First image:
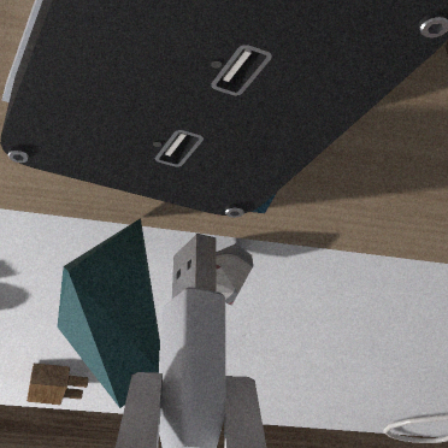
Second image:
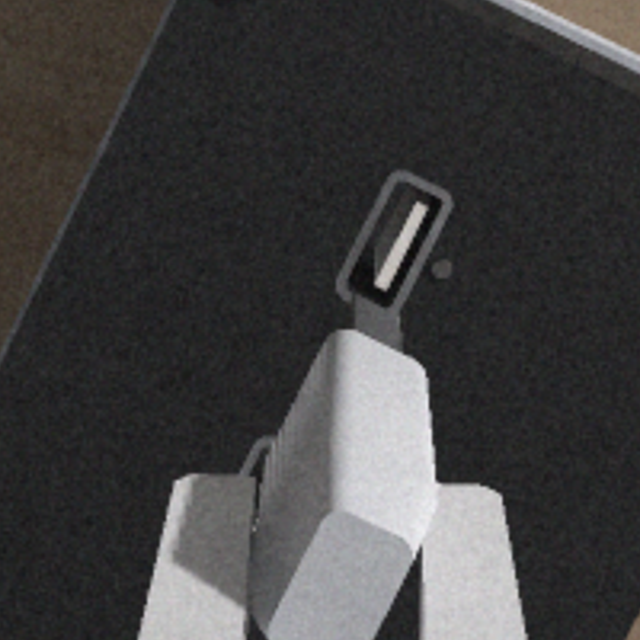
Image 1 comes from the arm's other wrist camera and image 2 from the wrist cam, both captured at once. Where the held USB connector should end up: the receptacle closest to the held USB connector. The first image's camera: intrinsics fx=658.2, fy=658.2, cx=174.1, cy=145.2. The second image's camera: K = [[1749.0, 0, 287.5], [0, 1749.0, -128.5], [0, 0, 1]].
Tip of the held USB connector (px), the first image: (194, 246)
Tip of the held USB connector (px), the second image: (346, 364)
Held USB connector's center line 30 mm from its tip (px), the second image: (342, 524)

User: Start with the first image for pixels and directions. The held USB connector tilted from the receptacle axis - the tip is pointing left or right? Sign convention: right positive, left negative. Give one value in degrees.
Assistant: -0.2
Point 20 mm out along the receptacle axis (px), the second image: (397, 311)
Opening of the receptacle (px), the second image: (393, 244)
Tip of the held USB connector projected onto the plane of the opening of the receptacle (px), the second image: (348, 268)
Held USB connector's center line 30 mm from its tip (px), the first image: (190, 394)
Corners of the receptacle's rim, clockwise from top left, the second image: (398, 177), (445, 200), (389, 311), (342, 288)

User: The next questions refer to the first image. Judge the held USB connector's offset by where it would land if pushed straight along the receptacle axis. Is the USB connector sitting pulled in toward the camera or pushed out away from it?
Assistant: Pulled in toward the camera, 2.7 mm.

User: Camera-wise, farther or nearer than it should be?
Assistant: Nearer
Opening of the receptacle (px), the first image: (178, 149)
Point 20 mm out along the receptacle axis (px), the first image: (174, 224)
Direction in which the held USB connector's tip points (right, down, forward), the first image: [0.04, -0.82, 0.57]

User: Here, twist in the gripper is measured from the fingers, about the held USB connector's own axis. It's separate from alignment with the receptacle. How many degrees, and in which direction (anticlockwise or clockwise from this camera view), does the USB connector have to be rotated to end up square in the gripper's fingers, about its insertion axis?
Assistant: 24.4°, anticlockwise

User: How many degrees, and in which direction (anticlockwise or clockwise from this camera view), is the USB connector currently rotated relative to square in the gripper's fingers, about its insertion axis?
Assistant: 24.4°, clockwise
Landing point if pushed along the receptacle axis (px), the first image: (197, 143)
